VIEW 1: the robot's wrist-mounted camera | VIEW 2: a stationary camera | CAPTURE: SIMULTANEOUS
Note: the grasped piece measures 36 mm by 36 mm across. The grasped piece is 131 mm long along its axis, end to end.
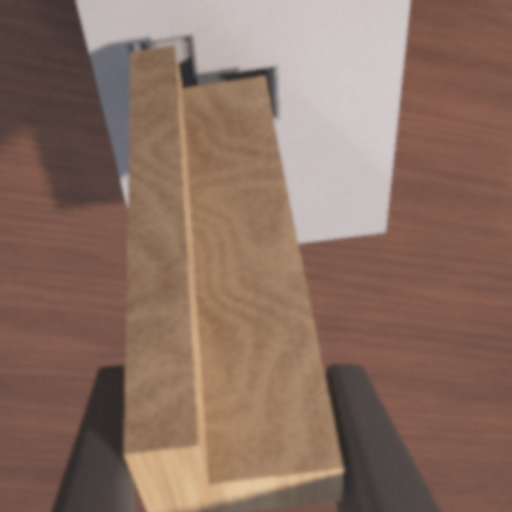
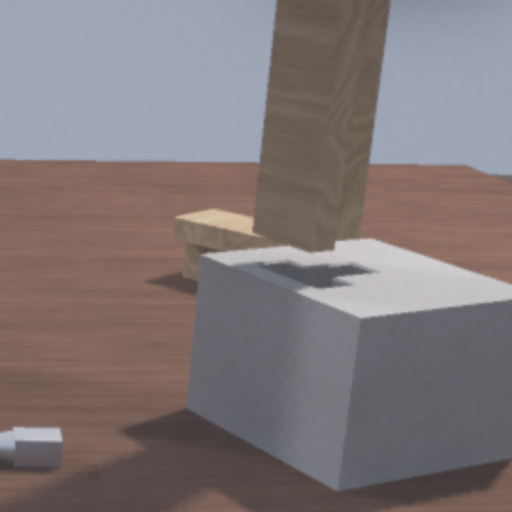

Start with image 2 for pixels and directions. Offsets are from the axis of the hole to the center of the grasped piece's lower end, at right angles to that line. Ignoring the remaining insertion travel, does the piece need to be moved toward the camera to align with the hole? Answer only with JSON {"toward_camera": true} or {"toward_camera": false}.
{"toward_camera": true}

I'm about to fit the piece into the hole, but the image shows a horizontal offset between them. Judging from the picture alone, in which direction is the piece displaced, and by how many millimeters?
Left, 5 mm.

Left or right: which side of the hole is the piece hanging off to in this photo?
left

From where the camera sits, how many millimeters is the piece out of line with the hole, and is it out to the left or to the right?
5 mm, to the left
